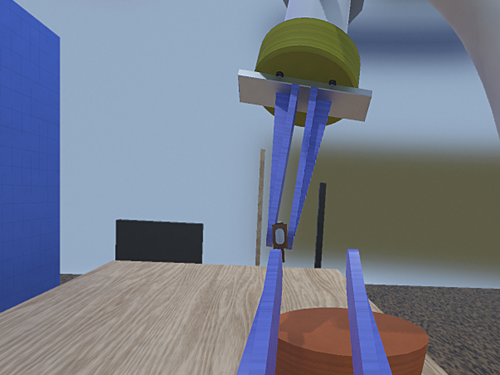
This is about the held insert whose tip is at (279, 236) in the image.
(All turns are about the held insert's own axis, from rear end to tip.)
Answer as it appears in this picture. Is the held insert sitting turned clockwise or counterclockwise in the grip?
counterclockwise

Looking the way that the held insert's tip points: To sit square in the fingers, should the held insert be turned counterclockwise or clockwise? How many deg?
counterclockwise, 11°
